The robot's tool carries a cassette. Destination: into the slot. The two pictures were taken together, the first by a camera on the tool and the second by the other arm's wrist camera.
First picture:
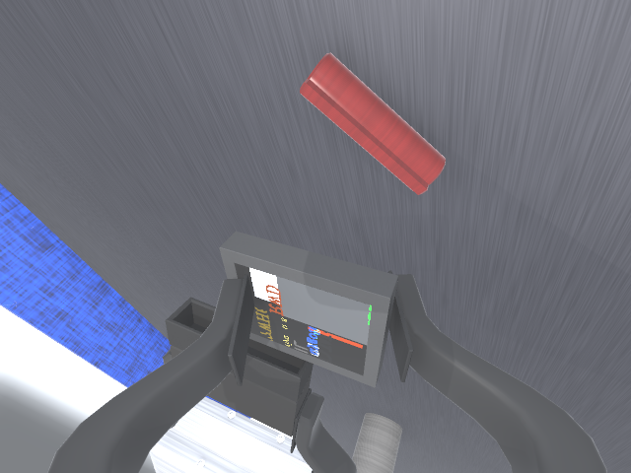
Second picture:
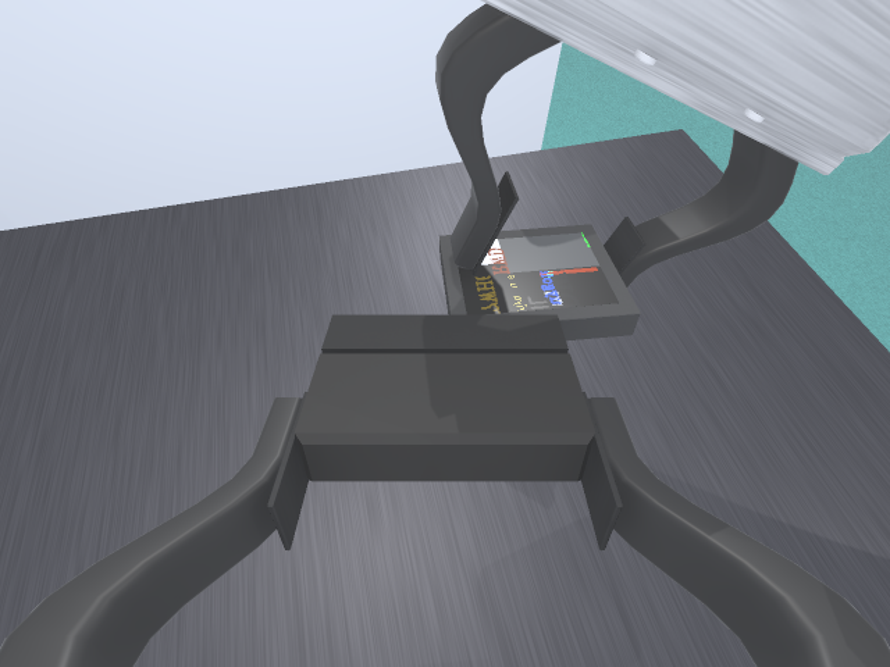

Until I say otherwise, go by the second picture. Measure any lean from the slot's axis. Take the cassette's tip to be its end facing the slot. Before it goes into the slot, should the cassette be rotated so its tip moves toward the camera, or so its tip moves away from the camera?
It should be rotated so its tip moves toward the camera.
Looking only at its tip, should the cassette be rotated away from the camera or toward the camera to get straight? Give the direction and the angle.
Toward the camera, 8.9°
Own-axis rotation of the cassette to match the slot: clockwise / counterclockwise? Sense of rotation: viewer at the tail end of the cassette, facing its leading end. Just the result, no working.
counterclockwise
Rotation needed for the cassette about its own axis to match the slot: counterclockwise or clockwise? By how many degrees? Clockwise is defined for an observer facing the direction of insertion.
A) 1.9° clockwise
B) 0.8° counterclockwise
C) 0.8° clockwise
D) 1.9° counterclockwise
D
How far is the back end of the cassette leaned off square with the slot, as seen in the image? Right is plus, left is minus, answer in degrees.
-3.9°
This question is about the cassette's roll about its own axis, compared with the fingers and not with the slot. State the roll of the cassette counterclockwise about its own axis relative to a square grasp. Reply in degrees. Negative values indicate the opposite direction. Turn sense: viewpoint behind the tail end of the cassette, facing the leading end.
-24.6
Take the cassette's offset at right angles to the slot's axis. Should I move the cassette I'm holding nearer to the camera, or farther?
I should move it nearer.
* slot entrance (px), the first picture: (239, 333)
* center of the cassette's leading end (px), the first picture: (309, 350)
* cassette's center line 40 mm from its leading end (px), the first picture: (304, 277)
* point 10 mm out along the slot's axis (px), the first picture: (239, 316)
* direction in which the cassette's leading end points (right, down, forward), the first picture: [0.02, 0.78, 0.62]
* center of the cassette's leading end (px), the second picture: (545, 332)
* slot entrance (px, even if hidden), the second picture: (444, 336)
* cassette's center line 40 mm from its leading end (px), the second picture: (518, 252)
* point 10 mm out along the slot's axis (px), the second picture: (444, 316)
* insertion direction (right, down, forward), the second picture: [0.00, 0.61, -0.79]
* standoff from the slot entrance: 4.4 mm
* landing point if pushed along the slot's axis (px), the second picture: (548, 341)
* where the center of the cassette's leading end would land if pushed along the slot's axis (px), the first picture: (308, 357)
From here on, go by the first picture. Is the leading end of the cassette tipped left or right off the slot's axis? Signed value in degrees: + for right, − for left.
8.2
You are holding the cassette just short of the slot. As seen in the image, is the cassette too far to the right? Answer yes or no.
Yes
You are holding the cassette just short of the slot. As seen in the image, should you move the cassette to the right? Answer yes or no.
No
